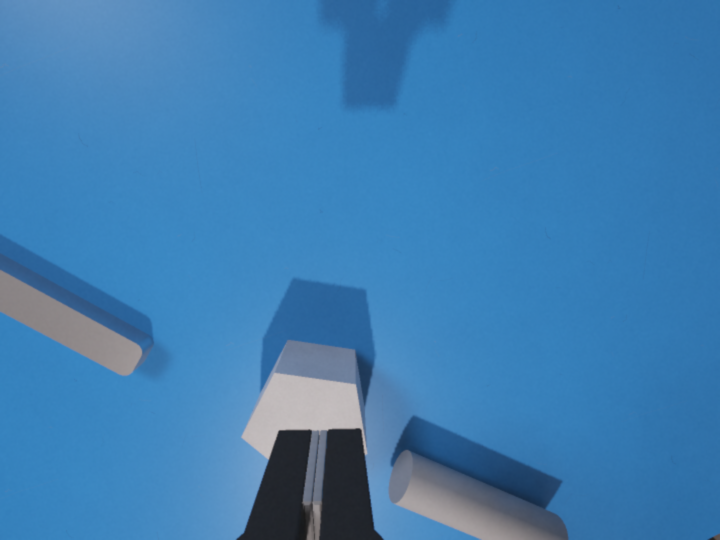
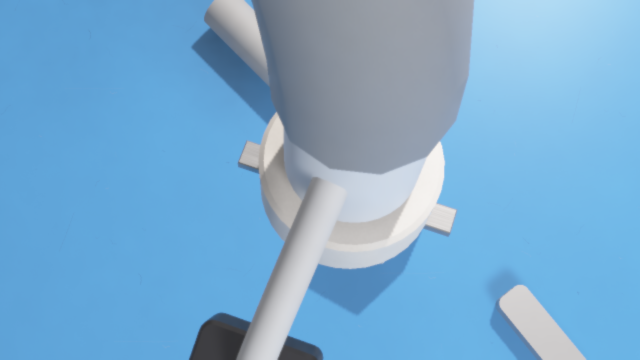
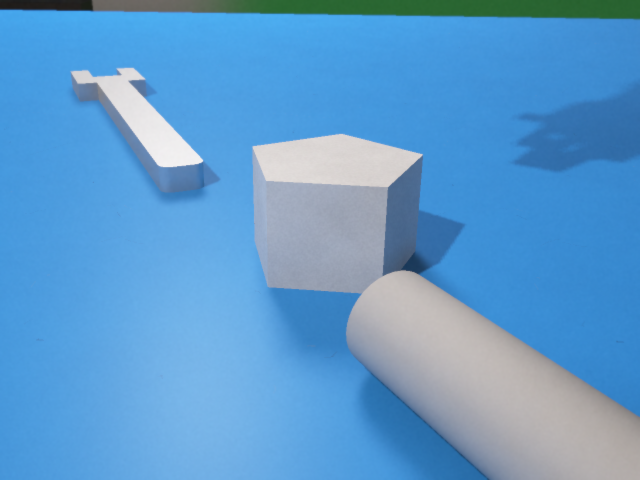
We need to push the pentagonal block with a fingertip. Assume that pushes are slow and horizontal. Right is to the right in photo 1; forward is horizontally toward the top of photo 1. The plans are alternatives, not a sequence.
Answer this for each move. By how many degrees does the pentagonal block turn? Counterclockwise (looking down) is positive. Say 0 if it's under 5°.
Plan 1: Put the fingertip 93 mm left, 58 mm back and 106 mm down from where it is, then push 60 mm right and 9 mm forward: 0
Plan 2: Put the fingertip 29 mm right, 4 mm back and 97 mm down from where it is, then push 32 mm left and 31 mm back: 0
